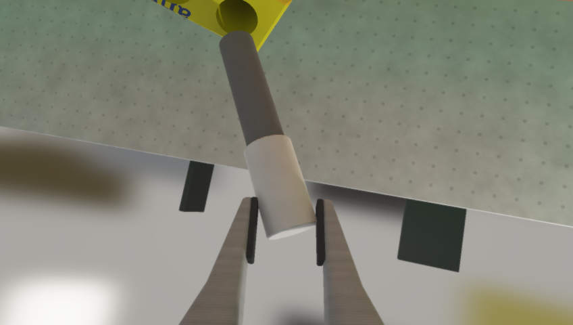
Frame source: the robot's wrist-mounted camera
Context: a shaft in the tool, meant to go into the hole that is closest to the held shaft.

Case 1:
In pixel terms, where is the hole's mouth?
[237, 18]
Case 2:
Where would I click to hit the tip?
[236, 44]
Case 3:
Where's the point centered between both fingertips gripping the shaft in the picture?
[287, 202]
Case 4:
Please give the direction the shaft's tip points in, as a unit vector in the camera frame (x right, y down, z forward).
[-0.29, -0.90, 0.32]
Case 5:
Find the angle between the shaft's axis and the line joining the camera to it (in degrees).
48.6°
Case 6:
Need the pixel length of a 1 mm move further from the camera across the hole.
2.0
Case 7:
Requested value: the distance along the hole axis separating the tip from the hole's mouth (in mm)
7.9 mm
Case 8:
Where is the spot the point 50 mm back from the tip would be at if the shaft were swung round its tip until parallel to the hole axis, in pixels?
[221, 132]
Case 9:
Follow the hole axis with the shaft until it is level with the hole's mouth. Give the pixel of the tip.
[238, 33]
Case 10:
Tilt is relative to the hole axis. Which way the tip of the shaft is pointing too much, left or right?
It points too much to the left.
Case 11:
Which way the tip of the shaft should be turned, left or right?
It should be turned to the right.
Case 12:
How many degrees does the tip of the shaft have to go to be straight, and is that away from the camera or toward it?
6.2°, away from the camera
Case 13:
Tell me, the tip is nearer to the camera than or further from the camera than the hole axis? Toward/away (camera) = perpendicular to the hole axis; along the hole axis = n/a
further
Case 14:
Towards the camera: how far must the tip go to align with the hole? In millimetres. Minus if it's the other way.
7.2
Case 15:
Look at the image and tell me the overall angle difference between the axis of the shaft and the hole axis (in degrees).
21.7°
